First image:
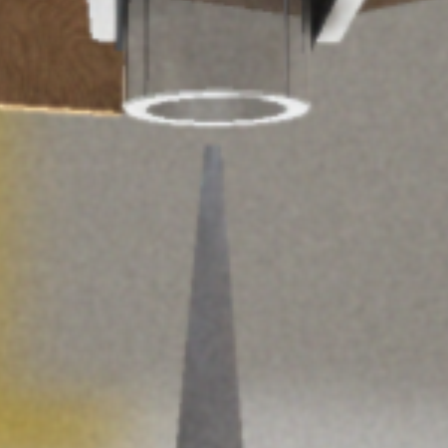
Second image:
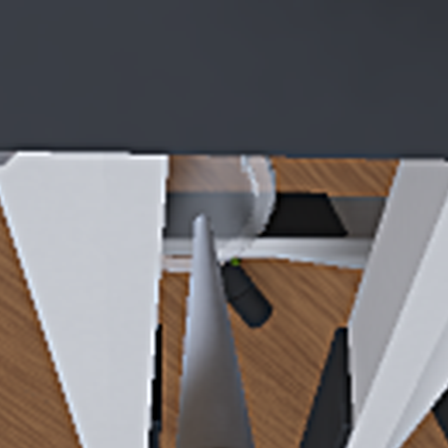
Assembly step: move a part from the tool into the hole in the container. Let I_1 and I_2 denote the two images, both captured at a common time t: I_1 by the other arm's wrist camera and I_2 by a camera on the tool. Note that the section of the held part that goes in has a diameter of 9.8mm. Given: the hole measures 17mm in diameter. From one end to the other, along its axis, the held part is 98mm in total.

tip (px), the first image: (212, 145)
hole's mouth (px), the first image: (216, 110)
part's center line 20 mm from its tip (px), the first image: (210, 315)
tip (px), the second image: (202, 222)
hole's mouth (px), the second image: (192, 203)
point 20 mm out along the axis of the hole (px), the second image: (216, 308)
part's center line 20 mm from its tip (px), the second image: (208, 327)
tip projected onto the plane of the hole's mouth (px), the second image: (197, 200)
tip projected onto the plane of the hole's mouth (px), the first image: (212, 109)

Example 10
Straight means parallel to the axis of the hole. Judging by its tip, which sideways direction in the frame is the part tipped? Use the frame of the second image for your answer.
Right

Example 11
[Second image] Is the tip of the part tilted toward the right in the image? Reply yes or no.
yes

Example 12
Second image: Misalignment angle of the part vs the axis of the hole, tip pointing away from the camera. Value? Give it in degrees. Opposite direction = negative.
3

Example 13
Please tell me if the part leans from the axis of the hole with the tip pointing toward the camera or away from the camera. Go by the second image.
away
